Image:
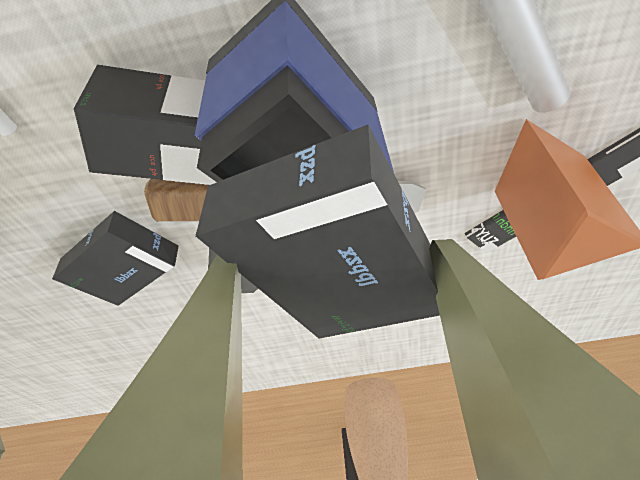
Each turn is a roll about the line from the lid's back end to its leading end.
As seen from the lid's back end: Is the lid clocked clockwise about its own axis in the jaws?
no
